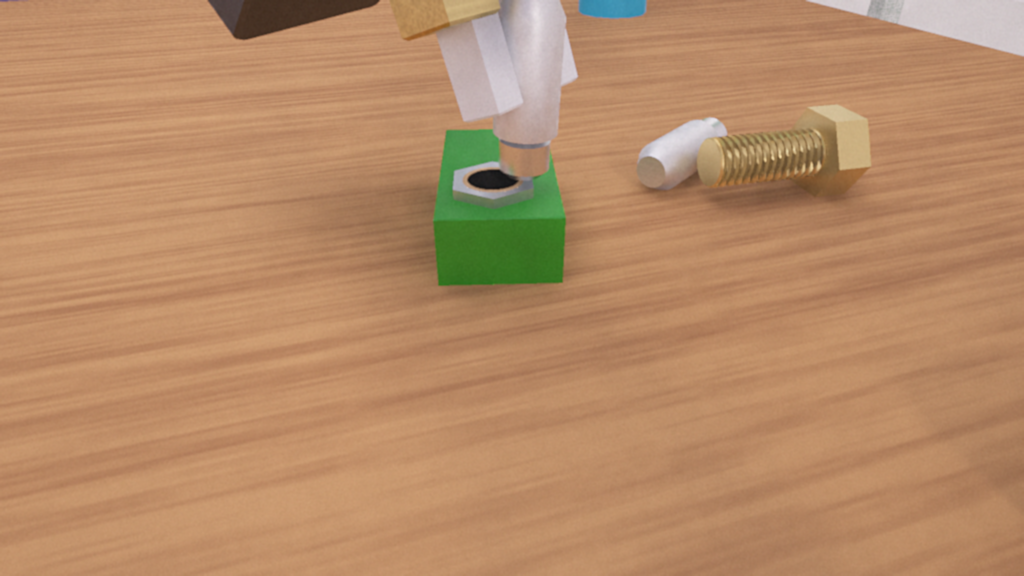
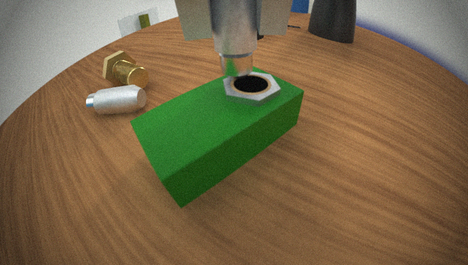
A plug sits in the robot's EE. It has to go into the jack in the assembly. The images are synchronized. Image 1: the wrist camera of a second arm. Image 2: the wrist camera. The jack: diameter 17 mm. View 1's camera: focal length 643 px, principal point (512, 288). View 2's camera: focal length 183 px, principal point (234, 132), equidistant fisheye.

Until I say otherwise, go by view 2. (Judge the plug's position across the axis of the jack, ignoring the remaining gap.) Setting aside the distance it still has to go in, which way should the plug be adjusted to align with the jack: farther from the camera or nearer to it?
Nearer
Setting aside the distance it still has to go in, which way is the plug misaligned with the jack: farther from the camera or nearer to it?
Farther
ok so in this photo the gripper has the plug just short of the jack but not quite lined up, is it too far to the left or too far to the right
too far to the left
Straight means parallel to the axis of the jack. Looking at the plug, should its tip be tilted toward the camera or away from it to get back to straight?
away
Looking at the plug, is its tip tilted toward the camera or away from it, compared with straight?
toward
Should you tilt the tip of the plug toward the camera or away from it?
away
